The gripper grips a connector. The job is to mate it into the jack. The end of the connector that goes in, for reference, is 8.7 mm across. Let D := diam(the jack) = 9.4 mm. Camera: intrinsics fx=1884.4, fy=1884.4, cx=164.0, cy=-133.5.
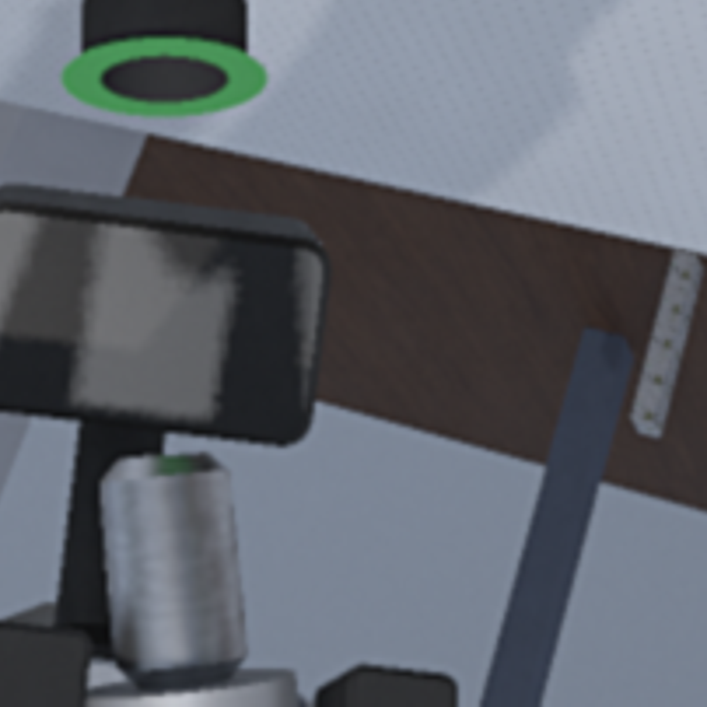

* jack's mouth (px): (164, 79)
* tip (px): (163, 456)
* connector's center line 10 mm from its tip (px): (178, 616)
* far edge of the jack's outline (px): (164, 103)
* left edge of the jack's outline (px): (99, 79)
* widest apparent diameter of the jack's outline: 129 px
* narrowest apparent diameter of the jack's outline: 49 px
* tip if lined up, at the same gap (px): (164, 449)
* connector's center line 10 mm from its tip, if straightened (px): (163, 616)
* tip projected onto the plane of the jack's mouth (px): (163, 90)
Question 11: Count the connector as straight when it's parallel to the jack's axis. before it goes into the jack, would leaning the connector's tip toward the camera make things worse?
yes
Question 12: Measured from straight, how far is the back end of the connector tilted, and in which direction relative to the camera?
10°, away from the camera
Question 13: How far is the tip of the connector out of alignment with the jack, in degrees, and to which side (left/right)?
5 degrees, left
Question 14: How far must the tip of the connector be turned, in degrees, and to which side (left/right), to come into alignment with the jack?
5 degrees, right
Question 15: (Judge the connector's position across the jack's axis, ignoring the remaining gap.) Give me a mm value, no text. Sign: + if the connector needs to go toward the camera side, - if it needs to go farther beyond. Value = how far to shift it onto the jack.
2.2
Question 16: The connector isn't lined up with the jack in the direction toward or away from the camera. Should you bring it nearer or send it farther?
Nearer
